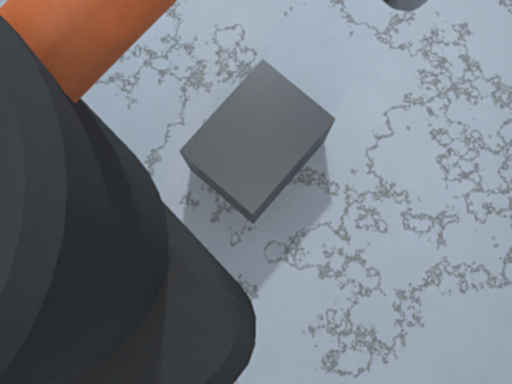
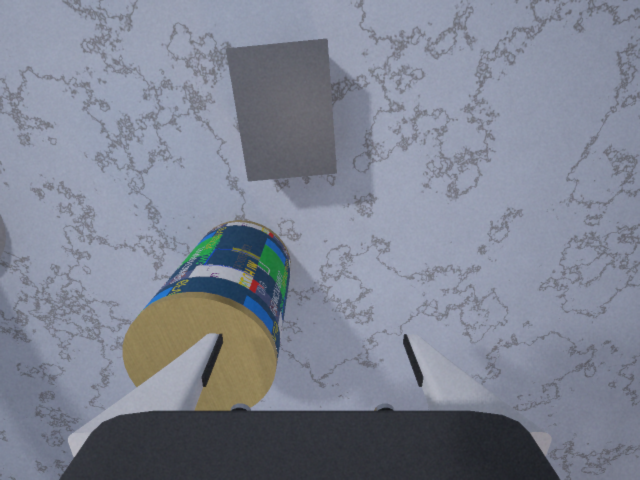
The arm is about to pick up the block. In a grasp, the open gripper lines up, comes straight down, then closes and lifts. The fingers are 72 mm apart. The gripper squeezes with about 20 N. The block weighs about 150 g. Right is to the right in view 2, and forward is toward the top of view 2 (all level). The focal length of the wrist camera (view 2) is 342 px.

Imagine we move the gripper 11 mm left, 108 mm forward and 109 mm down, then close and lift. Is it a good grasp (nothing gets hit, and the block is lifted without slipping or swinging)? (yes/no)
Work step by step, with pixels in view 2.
Open fingertips: (231, 63) and (355, 65)
Their height above the table: 21 mm
Way in: clear.
The fingers overlap it by 30 mm from their tips.
Width at the pads: 50 mm
Once gripped, the pads press on it head-on.
Weight: about 150 g
Center of mass: (288, 113), 27 mm horizontally from the middle of where it's gripped
The pads can hold that.
Answer: yes

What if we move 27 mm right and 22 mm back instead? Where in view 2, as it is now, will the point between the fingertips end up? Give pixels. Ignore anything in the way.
(378, 379)

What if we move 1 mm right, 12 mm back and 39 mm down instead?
(316, 310)

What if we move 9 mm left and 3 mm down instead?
(290, 332)

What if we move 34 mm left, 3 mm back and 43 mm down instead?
(248, 291)

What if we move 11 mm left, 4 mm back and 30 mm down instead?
(291, 305)

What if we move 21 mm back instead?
(313, 378)

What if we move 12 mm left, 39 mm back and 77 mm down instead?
(296, 313)

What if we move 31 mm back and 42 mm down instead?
(314, 335)
